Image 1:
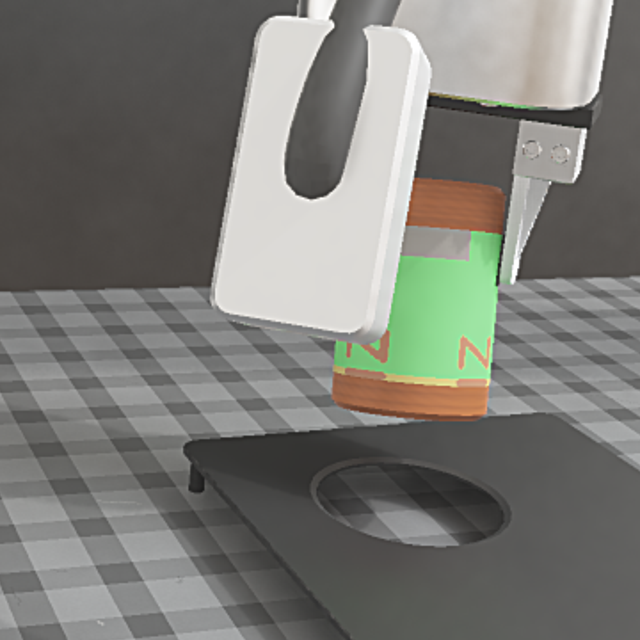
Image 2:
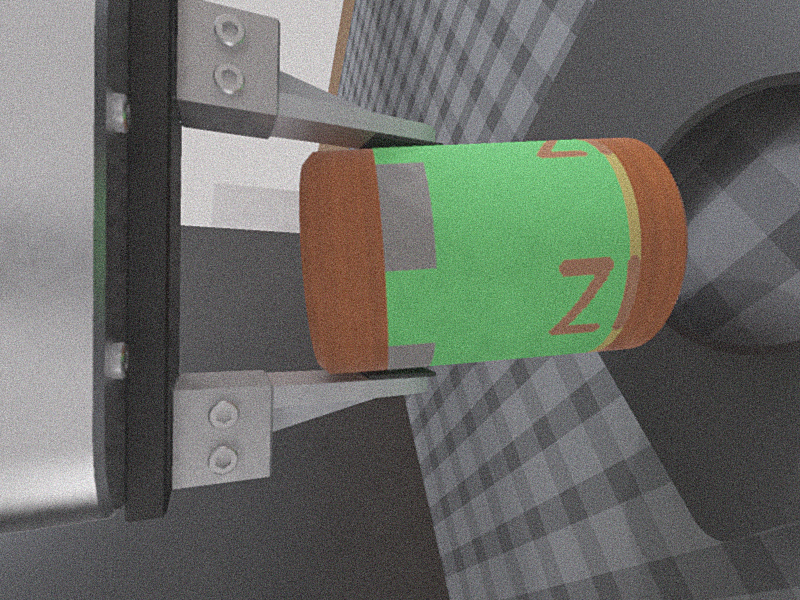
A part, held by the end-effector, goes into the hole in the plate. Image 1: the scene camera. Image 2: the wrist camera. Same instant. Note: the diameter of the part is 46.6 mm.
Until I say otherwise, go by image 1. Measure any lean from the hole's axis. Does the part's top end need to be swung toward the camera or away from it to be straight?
The top end needs to be swung toward the camera.
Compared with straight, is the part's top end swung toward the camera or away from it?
The top end is swung away from the camera.
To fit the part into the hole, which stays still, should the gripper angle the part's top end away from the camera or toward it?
Angle the top end 16 degrees toward the camera.
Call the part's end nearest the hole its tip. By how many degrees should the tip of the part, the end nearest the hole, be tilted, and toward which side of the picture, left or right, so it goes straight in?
3° to the left
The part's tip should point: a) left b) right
a
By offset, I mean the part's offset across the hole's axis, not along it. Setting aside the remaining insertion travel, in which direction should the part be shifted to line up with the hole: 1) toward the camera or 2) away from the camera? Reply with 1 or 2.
1
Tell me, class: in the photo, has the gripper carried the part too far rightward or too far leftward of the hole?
It has carried it too far leftward.
